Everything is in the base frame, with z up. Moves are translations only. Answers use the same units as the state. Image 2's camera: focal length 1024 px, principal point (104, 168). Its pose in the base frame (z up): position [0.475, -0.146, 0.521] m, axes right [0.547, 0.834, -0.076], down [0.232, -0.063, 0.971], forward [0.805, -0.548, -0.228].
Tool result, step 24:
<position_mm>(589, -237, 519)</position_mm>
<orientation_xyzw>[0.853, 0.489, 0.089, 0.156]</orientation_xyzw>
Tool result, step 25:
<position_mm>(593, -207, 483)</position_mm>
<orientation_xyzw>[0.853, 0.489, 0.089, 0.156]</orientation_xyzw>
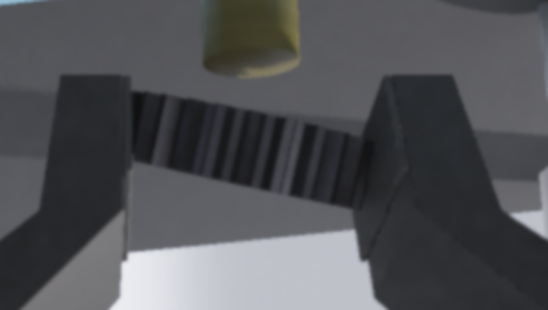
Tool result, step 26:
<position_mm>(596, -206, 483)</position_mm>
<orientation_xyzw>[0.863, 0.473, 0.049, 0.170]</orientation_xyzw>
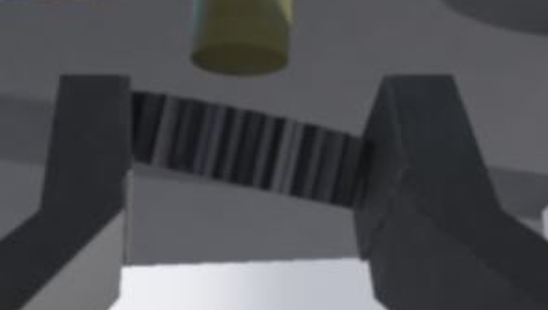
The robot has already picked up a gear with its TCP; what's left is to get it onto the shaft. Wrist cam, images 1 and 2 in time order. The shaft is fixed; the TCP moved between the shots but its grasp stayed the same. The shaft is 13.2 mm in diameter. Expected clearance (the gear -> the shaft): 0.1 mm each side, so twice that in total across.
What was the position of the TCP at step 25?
(593, -207, 483)
